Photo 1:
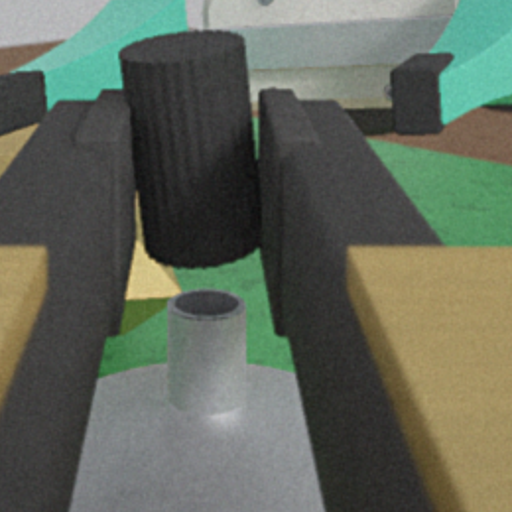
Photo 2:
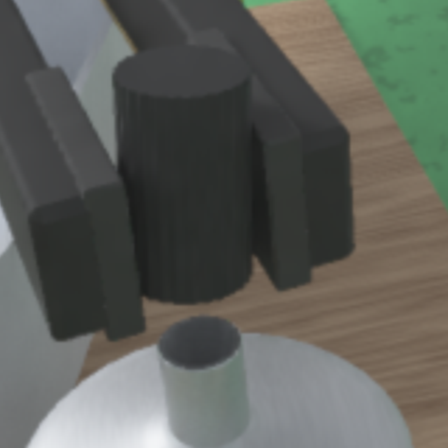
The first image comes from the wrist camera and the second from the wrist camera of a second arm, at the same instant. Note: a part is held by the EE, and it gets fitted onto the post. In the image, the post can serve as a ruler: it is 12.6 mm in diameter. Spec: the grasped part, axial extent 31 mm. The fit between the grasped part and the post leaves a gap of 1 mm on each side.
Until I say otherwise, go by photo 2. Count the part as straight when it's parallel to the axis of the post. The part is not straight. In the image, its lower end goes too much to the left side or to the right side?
left
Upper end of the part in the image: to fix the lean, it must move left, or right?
left
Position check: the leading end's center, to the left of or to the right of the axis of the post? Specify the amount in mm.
Left, 0.3 mm
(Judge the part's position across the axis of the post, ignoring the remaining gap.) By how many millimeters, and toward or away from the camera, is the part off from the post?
2.8 mm away from the camera.
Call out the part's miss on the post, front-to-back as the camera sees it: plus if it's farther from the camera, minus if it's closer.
+2.8 mm
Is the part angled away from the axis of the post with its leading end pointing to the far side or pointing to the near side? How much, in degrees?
Near side, 7°
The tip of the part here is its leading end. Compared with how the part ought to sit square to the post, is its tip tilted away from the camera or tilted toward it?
Toward it
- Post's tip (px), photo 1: (206, 303)
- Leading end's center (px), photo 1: (204, 241)
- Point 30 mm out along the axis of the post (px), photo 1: (206, 116)
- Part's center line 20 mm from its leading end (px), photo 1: (189, 117)
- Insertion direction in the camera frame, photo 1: [0.00, 0.99, 0.11]
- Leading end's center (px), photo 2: (188, 271)
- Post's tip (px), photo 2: (199, 341)
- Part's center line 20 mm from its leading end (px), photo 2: (184, 145)
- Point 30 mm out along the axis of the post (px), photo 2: (178, 172)
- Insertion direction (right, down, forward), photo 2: [0.07, 0.84, 0.54]
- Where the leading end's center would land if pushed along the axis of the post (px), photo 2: (195, 330)
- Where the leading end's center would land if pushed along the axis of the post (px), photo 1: (204, 310)
